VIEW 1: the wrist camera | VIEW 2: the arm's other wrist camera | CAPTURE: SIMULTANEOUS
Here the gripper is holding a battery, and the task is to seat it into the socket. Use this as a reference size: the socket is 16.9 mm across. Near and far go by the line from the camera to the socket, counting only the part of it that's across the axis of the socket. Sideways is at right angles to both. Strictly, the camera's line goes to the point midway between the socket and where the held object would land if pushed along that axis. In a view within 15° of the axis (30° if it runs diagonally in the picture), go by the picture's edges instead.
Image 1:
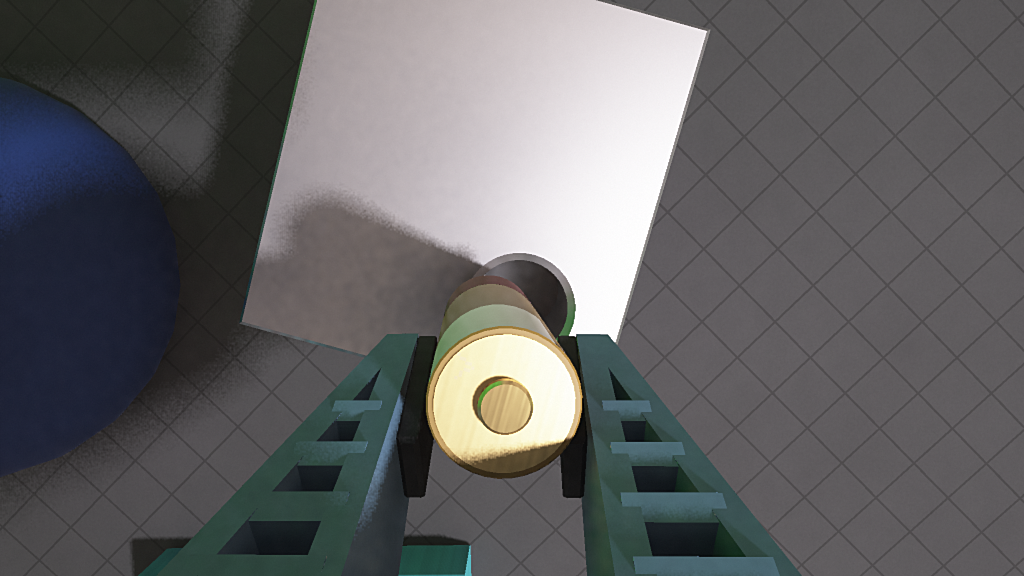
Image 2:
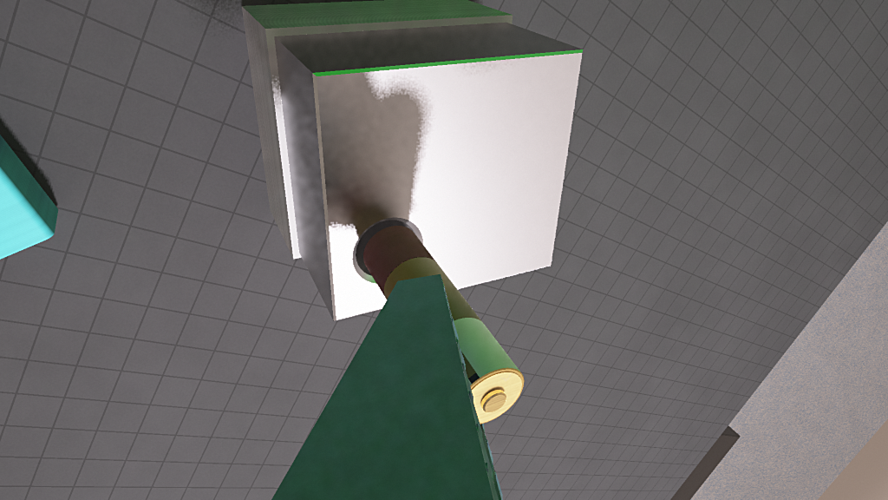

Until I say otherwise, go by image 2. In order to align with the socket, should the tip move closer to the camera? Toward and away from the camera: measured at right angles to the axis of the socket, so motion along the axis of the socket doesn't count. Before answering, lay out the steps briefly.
Tip at (390, 249), socket at (388, 251)
Gap along the axis ≈ 6.6 mm
Pushed straight in, it lands at (381, 237)
Its miss has a component of 16.0 px closer to the camera
Scale that way ≈ 3.17 px/mm
Offset = 16.0 / 3.17 = 5.0 mm
=> no
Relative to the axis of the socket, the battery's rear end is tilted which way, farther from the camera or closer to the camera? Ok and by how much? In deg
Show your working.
If it were straight, the battery would be seen about 37° from end-on
It's seen about 41° from end-on
Its rear end leans 41 - 37 = 4° farther from the camera, so its tip points closer to the camera
=> 4° farther
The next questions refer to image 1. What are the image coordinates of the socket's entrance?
(519, 309)
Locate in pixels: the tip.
(488, 318)
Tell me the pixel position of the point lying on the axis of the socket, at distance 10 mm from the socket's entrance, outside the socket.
(518, 317)
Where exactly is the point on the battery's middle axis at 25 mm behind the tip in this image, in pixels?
(494, 349)
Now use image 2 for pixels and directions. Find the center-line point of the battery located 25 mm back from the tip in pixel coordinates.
(434, 313)
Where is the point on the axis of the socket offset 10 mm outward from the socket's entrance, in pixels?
(403, 271)
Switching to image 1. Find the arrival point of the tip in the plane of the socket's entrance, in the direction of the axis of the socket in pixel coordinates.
(490, 312)
